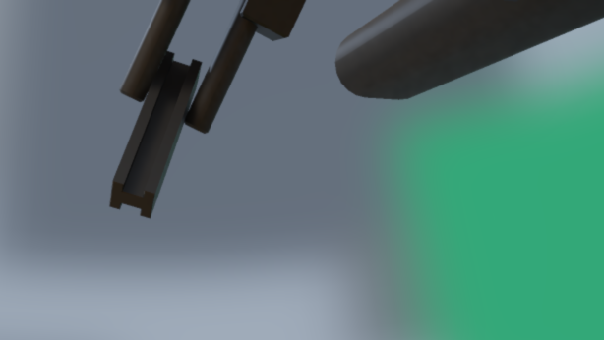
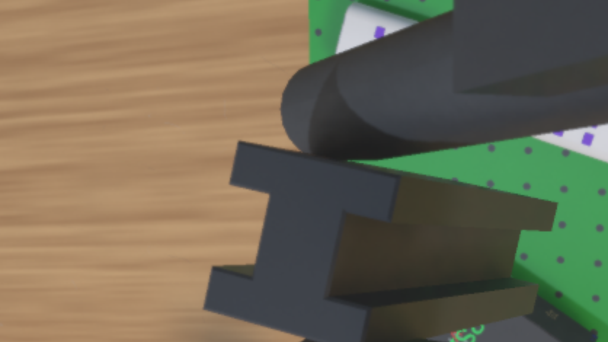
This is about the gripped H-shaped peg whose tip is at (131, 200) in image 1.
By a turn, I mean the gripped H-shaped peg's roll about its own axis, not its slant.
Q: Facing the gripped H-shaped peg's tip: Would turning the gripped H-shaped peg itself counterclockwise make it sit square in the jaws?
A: no
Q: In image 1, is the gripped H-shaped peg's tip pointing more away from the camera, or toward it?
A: toward
